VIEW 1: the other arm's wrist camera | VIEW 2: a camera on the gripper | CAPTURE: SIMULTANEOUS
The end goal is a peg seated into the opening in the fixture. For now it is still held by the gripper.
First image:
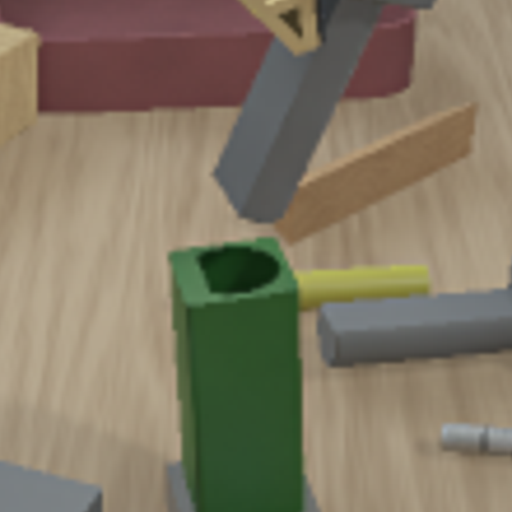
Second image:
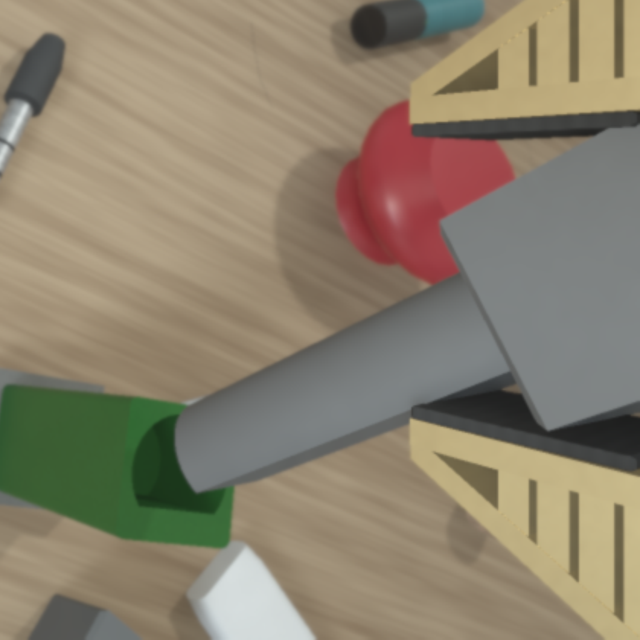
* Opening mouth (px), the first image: (232, 269)
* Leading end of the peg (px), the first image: (245, 198)
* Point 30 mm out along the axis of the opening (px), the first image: (224, 125)
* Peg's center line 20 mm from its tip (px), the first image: (286, 110)
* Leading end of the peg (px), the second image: (214, 455)
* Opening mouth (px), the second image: (180, 473)
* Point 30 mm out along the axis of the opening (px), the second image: (314, 503)
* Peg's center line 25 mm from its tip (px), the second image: (352, 398)
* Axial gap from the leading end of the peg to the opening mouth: 13 mm
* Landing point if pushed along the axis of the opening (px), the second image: (165, 446)
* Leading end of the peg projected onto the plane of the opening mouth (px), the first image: (247, 258)
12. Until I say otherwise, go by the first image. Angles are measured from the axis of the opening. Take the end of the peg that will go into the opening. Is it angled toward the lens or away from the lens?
Away from the lens
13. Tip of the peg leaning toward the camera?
No
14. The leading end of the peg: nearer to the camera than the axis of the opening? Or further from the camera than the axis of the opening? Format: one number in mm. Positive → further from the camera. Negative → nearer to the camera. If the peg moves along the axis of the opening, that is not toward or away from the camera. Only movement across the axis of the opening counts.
4
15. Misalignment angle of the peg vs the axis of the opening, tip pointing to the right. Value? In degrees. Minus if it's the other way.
-24
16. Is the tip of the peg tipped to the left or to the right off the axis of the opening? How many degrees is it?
24° left
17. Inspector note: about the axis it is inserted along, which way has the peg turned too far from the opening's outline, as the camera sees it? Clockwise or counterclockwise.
counterclockwise
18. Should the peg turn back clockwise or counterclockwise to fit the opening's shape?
clockwise
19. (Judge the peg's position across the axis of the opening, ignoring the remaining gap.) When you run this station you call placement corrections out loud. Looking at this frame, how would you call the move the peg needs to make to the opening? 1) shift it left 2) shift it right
1
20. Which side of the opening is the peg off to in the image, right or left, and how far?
Right, 3 mm
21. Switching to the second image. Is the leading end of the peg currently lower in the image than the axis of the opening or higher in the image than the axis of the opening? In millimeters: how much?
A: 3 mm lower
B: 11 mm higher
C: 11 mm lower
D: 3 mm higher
D
